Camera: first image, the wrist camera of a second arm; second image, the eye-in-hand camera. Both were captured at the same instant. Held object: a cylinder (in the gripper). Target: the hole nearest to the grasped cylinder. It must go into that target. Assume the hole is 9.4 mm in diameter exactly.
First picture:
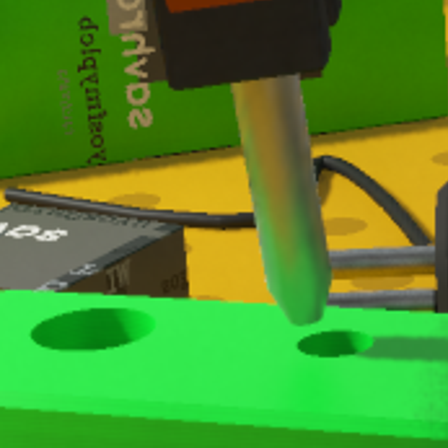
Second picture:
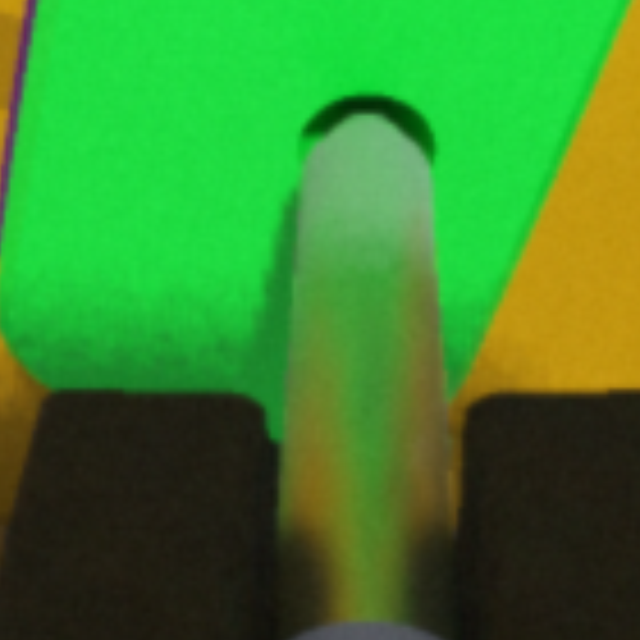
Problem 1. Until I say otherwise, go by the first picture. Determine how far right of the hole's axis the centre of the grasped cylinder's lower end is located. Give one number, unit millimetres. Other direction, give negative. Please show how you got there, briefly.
Tip at (306, 319), hole at (335, 343)
Gap along the axis ≈ 3.3 mm
Pushed straight in, it lands at (308, 345)
Its miss has a component of 27.0 px left
Scale that way ≈ 8.23 px/mm
Offset = 27.0 / 8.23 = 3.3 mm
Answer: -3.3
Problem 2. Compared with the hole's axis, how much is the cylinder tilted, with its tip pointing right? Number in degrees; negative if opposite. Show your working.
Tip at (306, 319)
20 mm back along its center line: (279, 163)
If it were straight, that would be at (294, 160)
The difference has a component of 15.8 px left
At about 8.46 px/mm, that's 15.8 / 8.46 = 1.9 mm
Its tail end leans asin(1.9 / 20) = 5° that way, so its tip points right
Answer: 5
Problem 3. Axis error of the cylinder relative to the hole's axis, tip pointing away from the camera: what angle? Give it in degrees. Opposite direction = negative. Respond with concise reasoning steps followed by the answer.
Tip at (306, 319)
20 mm back along its center line: (279, 163)
If it were straight, that would be at (294, 160)
The difference has a component of 1.3 px towards the camera
At about 2.37 px/mm, that's 1.3 / 2.37 = 0.5 mm
Its tail end leans asin(0.5 / 20) = 1° that way, so its tip points away from the camera
Answer: 1
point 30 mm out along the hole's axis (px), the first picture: (318, 103)
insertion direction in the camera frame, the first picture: [0.08, 0.92, 0.38]
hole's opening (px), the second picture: (366, 151)
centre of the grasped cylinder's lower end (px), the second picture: (365, 141)
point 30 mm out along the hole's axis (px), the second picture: (388, 500)
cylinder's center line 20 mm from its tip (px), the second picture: (365, 339)
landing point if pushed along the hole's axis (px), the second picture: (363, 111)
